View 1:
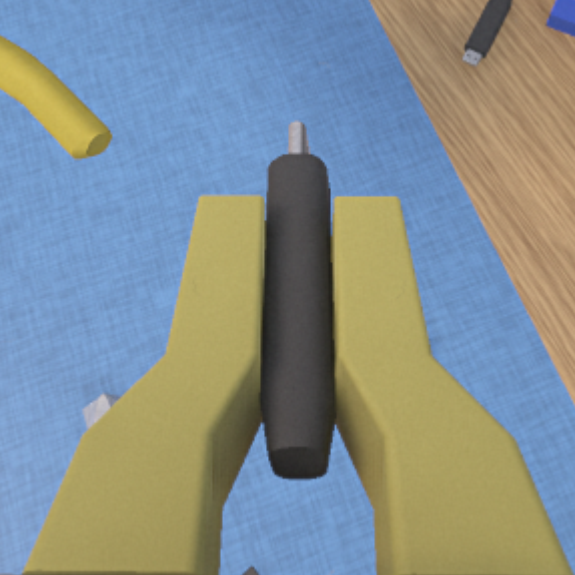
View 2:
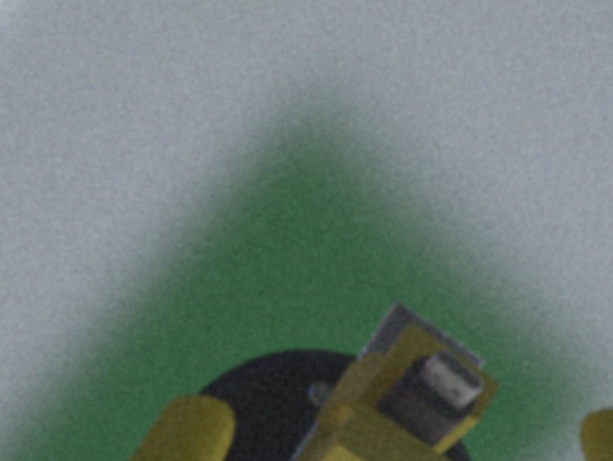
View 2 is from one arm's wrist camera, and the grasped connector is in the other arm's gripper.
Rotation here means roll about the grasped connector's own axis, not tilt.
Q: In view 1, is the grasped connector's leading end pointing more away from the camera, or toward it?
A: Away
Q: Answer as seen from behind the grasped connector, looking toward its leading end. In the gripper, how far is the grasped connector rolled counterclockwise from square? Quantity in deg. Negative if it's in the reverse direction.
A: 7
